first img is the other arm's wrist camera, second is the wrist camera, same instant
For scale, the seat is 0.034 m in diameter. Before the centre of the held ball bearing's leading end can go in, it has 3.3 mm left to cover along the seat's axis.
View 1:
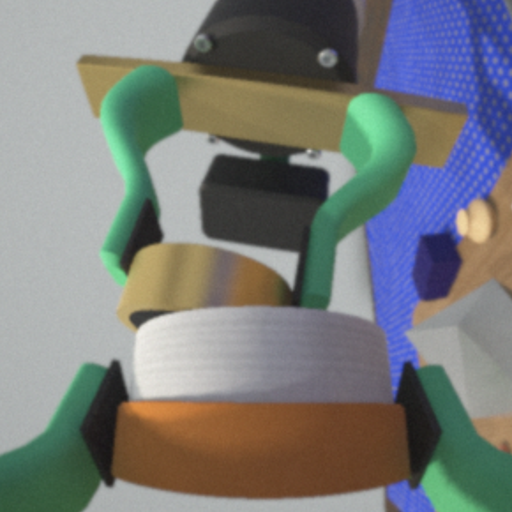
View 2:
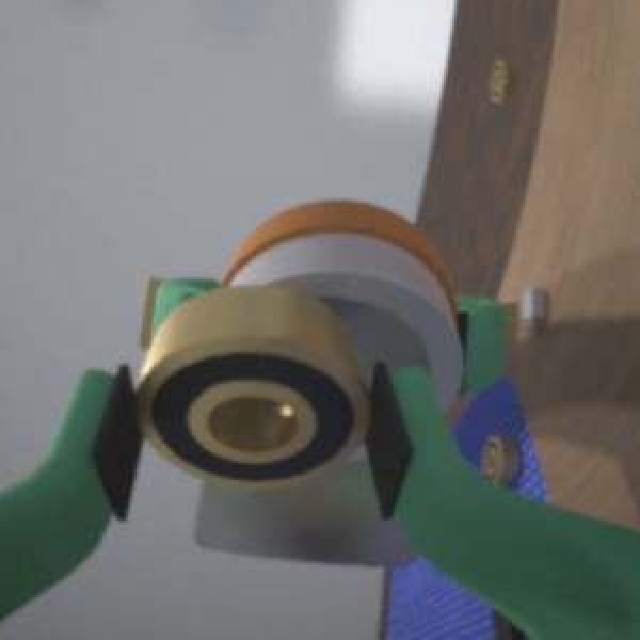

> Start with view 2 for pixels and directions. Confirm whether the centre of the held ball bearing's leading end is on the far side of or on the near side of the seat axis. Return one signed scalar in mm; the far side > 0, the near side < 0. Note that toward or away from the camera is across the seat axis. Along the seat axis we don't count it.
-3.3
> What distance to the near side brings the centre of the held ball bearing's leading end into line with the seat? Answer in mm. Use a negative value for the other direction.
-3.3
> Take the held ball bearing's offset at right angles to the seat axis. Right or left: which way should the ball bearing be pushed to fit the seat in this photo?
It should be pushed to the right.
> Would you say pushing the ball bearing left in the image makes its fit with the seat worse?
Yes
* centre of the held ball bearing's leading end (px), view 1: (199, 338)
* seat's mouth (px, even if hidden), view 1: (261, 349)
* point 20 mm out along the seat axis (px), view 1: (262, 255)
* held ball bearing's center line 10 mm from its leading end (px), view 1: (209, 293)
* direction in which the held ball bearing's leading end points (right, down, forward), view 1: [-0.14, 0.73, -0.67]
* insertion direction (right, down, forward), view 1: [0.00, 0.73, -0.68]
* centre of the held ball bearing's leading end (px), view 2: (255, 370)
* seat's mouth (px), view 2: (330, 383)
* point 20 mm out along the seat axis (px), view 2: (322, 475)
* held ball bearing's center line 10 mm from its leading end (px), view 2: (252, 414)
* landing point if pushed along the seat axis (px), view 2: (258, 358)
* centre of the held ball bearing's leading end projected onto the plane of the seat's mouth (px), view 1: (198, 353)
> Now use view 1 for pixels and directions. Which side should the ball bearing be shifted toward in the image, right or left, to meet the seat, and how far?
Right, 11.8 mm
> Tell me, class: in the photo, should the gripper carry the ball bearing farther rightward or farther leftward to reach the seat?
It should carry it farther rightward.
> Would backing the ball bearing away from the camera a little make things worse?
Yes
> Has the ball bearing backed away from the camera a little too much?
Yes
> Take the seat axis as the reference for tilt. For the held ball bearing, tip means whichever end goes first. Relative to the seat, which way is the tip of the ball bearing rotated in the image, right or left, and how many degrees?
Left, 8 degrees
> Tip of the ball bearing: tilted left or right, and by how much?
Left by 8°
